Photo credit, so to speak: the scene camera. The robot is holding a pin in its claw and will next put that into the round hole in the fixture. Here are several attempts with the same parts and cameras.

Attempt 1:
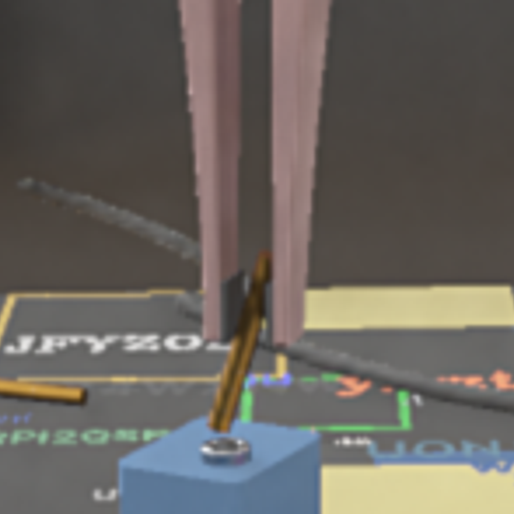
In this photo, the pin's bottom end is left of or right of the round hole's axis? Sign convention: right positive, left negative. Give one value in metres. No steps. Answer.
-0.0015

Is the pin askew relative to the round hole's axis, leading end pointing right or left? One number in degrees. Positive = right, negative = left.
-17

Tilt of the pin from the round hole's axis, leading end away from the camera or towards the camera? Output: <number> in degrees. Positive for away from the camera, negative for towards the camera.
6

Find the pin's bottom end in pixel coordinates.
(218, 428)

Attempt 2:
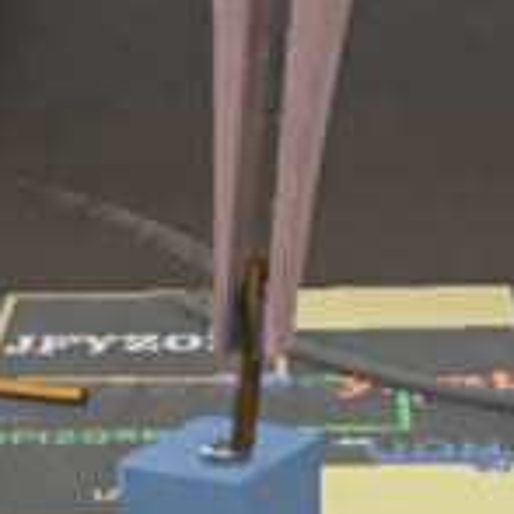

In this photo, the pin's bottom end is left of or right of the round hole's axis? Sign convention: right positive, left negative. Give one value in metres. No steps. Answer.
0.0037

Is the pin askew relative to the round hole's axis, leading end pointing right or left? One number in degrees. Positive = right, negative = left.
-6

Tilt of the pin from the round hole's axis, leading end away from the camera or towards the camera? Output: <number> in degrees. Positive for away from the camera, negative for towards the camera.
0

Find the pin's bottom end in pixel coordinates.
(242, 446)

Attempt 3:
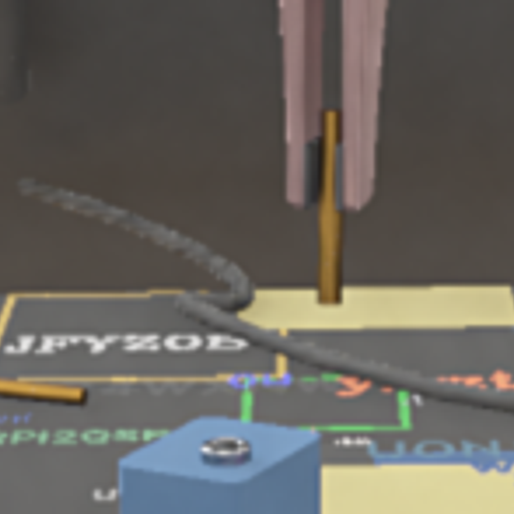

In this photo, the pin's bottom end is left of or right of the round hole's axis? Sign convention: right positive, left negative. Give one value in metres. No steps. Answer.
0.0235

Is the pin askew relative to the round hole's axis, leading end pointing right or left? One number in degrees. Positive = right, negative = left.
-2

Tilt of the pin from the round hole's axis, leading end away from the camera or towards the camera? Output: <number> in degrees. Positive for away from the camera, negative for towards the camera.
-3

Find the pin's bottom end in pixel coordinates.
(329, 303)

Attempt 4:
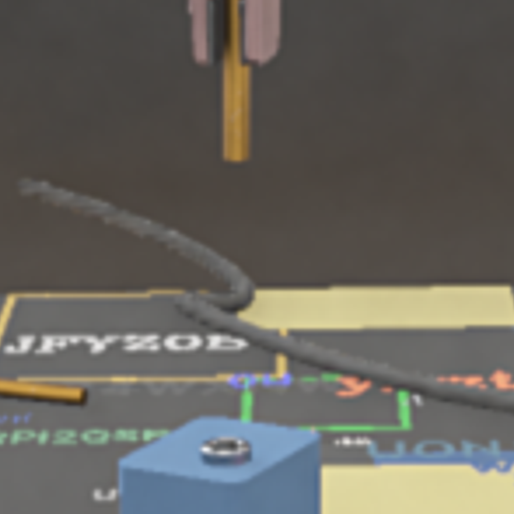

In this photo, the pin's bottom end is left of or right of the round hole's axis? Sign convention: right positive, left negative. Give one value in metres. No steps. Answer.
0.0040

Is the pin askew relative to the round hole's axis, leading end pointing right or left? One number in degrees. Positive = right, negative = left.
-1

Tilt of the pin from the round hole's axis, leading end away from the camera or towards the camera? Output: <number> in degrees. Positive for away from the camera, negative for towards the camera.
-2

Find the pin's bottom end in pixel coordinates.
(236, 157)

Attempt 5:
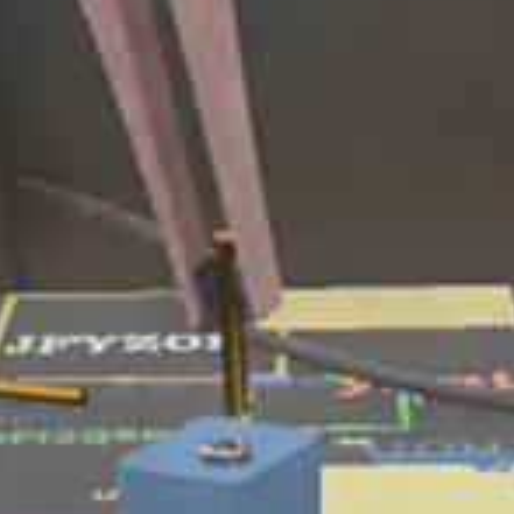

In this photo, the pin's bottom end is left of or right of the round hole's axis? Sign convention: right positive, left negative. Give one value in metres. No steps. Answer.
0.0027

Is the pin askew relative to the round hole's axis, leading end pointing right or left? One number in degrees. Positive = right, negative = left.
2

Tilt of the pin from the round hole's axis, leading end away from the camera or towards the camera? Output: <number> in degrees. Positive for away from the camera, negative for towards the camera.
8

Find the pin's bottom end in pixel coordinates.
(237, 411)

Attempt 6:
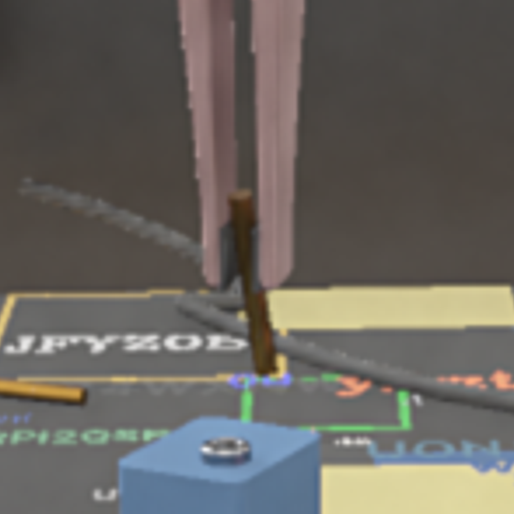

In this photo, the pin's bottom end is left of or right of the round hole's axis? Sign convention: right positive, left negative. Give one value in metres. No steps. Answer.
0.0096

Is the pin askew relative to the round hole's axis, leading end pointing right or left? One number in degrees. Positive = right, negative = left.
7

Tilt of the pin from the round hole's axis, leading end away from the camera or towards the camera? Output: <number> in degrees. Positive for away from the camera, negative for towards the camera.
5

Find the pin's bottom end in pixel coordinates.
(267, 372)

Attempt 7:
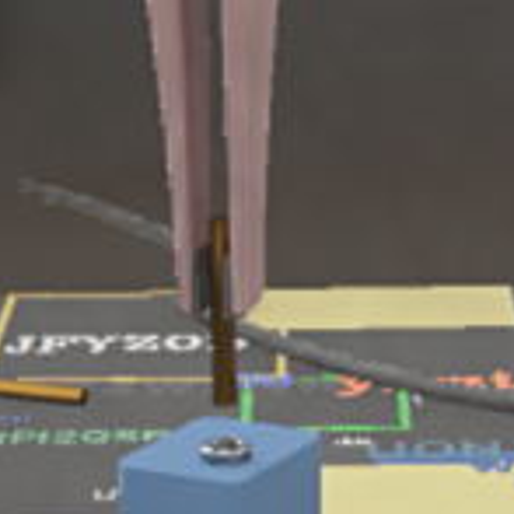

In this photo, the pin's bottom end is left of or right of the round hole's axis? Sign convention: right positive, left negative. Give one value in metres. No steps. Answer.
0.0000

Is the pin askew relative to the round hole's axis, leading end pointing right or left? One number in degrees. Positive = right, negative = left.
0

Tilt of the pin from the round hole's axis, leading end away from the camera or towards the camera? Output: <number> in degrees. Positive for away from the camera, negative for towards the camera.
0

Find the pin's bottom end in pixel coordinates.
(224, 403)
